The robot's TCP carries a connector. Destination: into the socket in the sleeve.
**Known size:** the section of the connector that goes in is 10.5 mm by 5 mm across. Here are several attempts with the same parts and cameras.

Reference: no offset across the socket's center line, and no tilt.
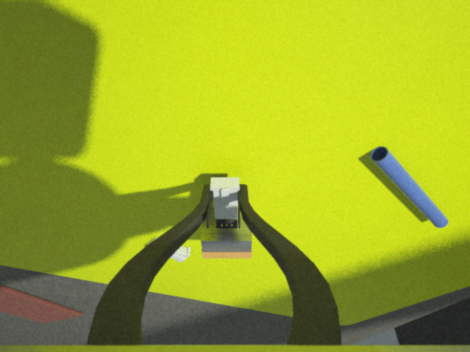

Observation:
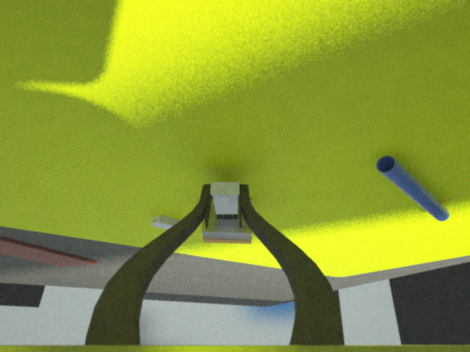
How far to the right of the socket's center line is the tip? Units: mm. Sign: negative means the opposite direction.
0.0
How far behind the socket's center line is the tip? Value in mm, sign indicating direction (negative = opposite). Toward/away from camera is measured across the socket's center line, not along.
-0.1
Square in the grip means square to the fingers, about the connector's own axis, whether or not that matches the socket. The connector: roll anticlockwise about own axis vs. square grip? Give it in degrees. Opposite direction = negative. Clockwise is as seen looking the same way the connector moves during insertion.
0
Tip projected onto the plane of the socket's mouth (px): [227, 214]
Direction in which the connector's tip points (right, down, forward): [0.01, 0.46, 0.89]
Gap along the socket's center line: 6.8 mm

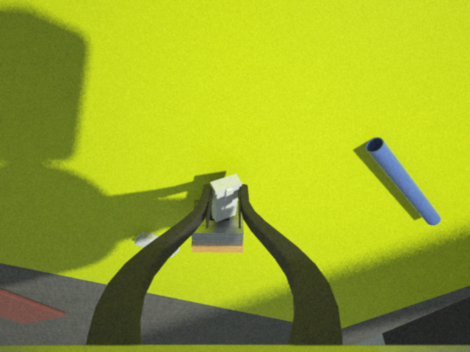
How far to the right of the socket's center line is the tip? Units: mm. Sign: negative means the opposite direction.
2.7
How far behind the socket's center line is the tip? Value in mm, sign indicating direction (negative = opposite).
-1.0
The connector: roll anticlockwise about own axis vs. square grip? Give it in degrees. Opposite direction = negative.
26
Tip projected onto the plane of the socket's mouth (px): [223, 217]
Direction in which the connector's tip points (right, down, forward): [-0.07, 0.65, 0.76]
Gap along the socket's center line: 2.6 mm

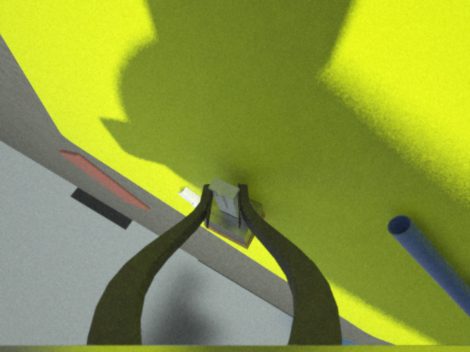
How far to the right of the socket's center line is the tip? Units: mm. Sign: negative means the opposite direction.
0.1
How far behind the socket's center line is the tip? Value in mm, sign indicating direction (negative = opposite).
0.1
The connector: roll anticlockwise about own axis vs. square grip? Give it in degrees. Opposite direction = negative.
-29
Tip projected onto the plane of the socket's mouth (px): [231, 209]
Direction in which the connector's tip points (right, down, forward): [0.12, 0.47, 0.88]
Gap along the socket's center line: 0.2 mm

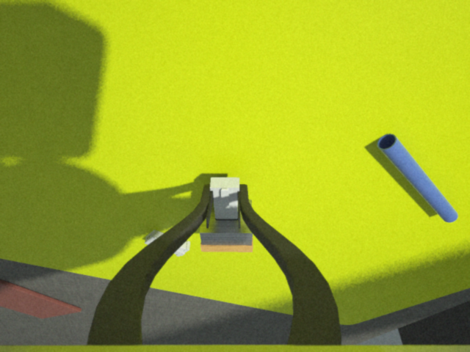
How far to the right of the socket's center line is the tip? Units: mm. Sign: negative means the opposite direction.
0.0
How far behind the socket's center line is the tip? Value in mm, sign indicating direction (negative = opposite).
-0.1
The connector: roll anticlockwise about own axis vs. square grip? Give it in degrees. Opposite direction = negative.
-1
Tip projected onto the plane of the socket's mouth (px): [226, 215]
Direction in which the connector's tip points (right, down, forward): [0.01, 0.65, 0.76]
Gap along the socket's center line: 1.1 mm

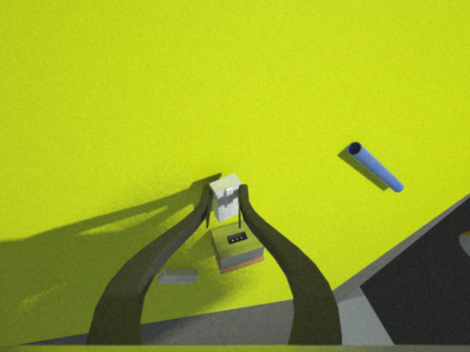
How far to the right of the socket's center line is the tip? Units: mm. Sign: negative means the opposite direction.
-5.5
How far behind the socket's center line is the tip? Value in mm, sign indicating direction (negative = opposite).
-1.4
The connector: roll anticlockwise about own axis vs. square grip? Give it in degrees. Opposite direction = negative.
30
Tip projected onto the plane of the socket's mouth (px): [227, 240]
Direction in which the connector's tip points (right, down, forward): [0.00, 0.65, 0.76]
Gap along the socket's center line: 25.2 mm

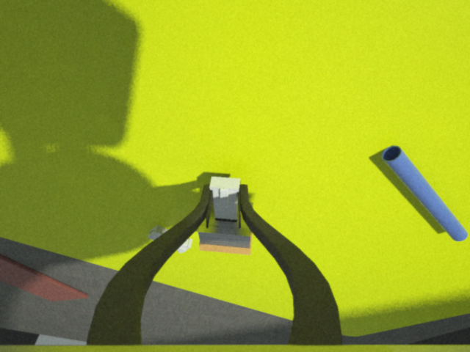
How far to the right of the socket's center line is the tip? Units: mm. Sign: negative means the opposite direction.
0.1
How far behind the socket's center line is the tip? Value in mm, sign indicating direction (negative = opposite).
0.1
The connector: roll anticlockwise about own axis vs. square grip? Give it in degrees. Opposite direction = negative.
-6
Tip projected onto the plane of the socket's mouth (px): [226, 216]
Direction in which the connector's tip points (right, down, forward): [0.01, 0.65, 0.76]
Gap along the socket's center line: 1.8 mm
